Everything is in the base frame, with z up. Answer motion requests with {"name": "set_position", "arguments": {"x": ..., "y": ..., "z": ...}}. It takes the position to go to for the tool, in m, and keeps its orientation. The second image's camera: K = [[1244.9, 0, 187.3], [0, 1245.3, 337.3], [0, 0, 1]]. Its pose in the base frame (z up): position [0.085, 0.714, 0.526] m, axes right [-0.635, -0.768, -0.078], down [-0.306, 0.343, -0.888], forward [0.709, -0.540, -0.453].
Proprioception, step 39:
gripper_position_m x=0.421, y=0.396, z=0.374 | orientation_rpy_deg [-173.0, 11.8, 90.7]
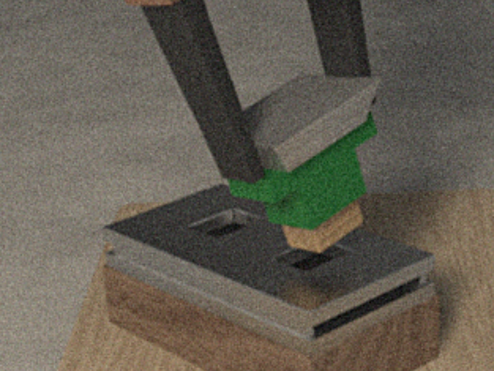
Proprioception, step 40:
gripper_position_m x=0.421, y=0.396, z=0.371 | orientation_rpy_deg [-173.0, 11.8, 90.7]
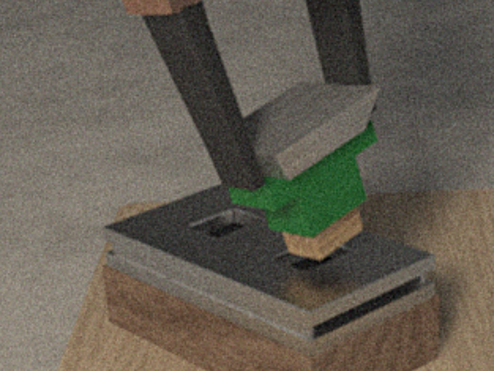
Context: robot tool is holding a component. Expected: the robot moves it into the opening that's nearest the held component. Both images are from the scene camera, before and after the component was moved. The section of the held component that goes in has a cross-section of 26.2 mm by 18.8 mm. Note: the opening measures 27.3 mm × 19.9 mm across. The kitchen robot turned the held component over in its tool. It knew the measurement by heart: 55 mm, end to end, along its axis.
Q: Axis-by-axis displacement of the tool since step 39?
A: x=0.000, y=0.000, z=-0.003

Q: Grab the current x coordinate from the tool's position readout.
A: 0.421

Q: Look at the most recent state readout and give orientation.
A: [-173.0, 11.8, 90.7]
